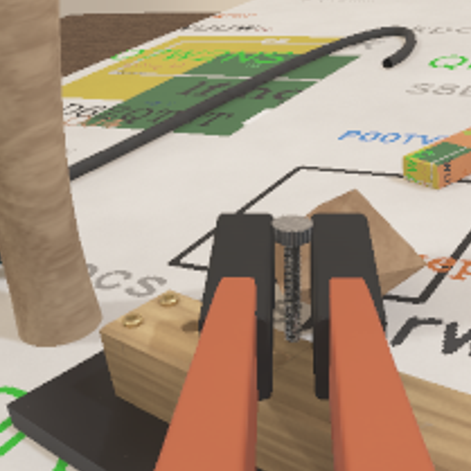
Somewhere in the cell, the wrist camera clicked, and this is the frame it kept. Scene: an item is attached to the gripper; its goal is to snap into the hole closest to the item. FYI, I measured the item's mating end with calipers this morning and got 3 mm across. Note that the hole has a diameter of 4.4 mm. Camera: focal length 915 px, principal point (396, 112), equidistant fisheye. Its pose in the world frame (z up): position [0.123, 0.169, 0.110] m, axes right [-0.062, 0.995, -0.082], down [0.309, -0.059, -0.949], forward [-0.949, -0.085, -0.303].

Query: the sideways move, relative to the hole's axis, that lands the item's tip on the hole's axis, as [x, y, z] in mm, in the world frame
[6.1, -2.1, 0.0]
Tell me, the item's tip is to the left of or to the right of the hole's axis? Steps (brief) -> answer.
Bottom at (292, 339), hole at (275, 358)
Gap along the axis ≈ 0.3 mm
Pushed straight in, it lands at (293, 340)
Its miss has a component of 19.8 px to the right
Scale that way ≈ 5.55 px/mm
Offset = 19.8 / 5.55 = 3.6 mm
Final answer: Right
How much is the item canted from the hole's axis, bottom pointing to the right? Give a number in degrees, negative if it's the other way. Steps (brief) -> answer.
Bottom at (292, 339)
20 mm back along its center line: (292, 240)
If it were straight, that would be at (277, 240)
The difference has a component of 14.4 px to the right
At about 5.77 px/mm, that's 14.4 / 5.77 = 2.5 mm
Its upper end leans asin(2.5 / 20) = 7° that way, so its bottom points to the left
Final answer: -7
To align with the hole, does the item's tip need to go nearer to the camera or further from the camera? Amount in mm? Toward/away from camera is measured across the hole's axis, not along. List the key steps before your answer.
Bottom at (292, 339), hole at (275, 358)
Gap along the axis ≈ 0.3 mm
Pushed straight in, it lands at (293, 340)
Its miss has a component of 15.6 px further from the camera
Scale that way ≈ 2.89 px/mm
Offset = 15.6 / 2.89 = 5.4 mm
Final answer: Nearer, 5.4 mm
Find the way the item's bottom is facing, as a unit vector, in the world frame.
[0.02, -0.12, -0.99]
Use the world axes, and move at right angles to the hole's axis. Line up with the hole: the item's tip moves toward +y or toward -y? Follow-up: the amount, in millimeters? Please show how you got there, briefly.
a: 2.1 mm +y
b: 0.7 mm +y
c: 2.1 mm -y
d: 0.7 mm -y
Move to the right ≈ -3.6 mm, along [-0.25, 0.97, 0.00]
Move further from the camera ≈ -5.4 mm, along [-0.97, -0.25, 0.00]
y: -3.6 × 0.97 + -5.4 × -0.25 = -2.1 mm
Final answer: c
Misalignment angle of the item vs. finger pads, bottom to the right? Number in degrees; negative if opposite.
0
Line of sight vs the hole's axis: 58 degrees
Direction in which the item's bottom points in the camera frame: [-0.04, 0.96, 0.29]
